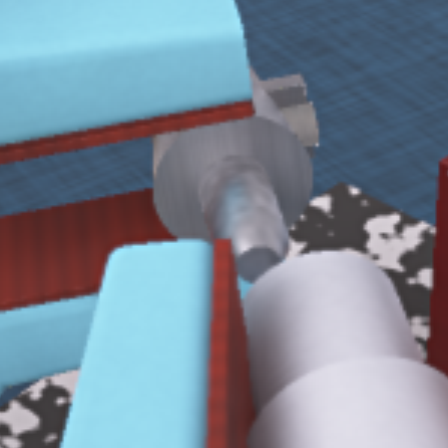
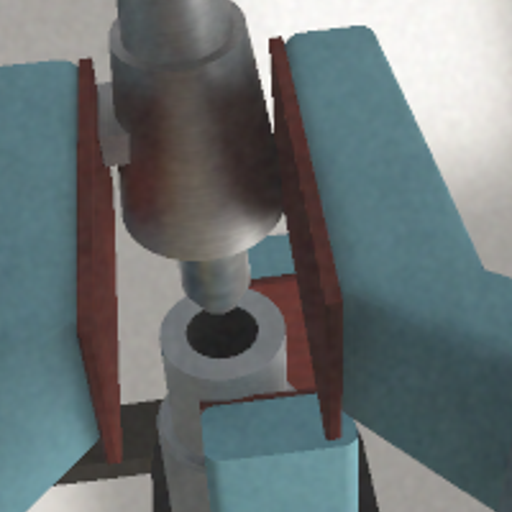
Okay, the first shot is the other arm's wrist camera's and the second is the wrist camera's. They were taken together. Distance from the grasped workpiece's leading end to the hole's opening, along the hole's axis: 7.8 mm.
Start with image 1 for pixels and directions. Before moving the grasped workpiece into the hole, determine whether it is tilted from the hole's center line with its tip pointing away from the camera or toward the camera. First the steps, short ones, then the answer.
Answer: Tip at (258, 265)
20 mm back along its center line: (219, 141)
If it were straight, that would be at (221, 133)
The difference has a component of 6.6 px away from the camera
At about 9.75 px/mm, that's 6.6 / 9.75 = 0.7 mm
Its tail end leans asin(0.7 / 20) = 2° that way, so its tip points toward the camera
Answer: Toward
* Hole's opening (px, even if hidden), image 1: (317, 318)
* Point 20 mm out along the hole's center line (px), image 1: (271, 173)
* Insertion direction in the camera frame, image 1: [0.19, 0.52, -0.83]
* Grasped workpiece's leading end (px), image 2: (218, 299)
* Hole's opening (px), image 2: (222, 331)
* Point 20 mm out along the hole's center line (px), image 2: (206, 172)
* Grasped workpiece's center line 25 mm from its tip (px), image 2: (184, 74)
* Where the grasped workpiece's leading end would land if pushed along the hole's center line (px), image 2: (224, 356)
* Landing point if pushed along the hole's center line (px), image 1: (275, 327)
